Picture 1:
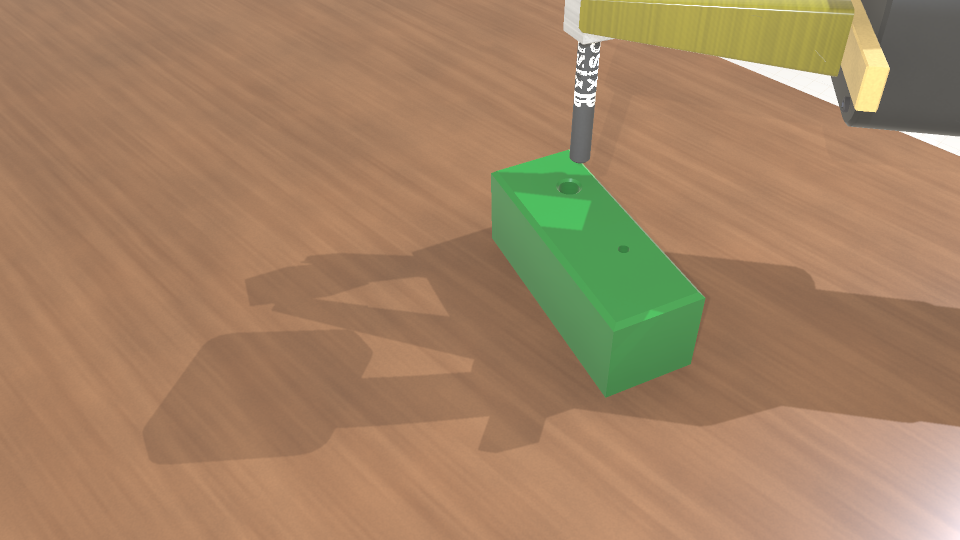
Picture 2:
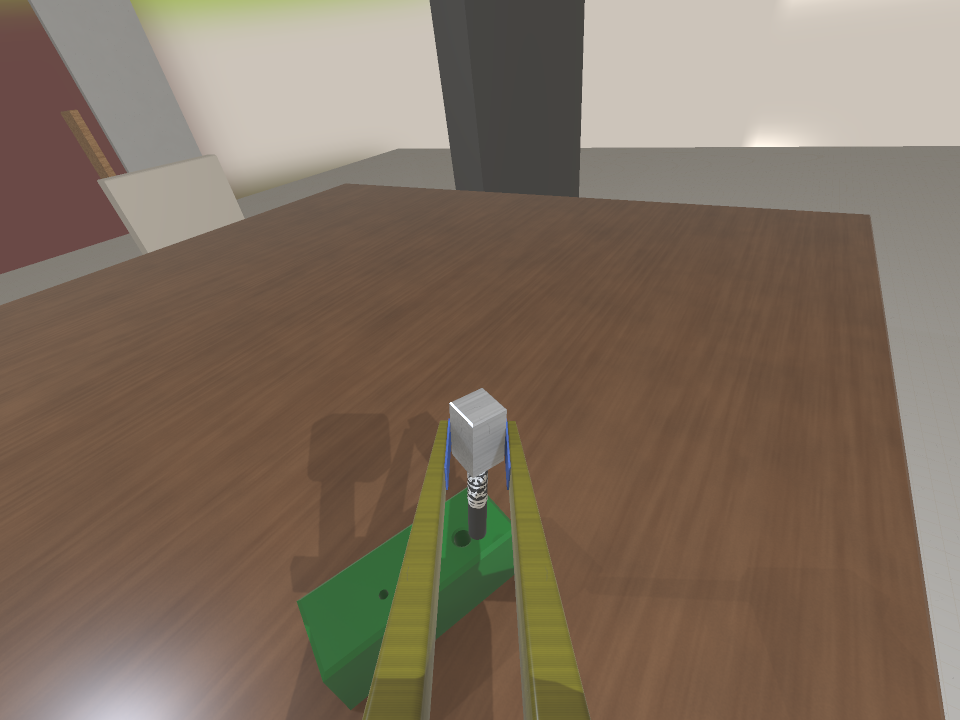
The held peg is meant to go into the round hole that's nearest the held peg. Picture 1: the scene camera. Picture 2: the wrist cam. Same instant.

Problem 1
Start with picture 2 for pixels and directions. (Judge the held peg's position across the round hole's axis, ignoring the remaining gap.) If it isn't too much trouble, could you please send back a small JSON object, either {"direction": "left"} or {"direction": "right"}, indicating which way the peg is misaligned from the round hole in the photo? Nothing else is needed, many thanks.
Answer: {"direction": "right"}
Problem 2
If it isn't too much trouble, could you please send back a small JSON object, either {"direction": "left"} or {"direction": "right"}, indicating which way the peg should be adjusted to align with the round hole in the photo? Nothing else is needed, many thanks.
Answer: {"direction": "left"}
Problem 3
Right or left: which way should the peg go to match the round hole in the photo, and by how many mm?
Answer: Left, 6.8 mm
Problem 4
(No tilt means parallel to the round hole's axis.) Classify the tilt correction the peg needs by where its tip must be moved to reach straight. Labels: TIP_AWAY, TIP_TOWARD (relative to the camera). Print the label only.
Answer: TIP_TOWARD
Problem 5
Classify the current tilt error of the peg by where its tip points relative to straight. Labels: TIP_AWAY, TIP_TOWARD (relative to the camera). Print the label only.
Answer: TIP_AWAY
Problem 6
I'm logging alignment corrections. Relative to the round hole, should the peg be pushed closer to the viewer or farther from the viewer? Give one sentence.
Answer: It should be pushed farther from the viewer.
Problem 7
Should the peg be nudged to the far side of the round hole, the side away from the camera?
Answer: Yes
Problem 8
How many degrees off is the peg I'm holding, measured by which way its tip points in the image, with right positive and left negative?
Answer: -6°
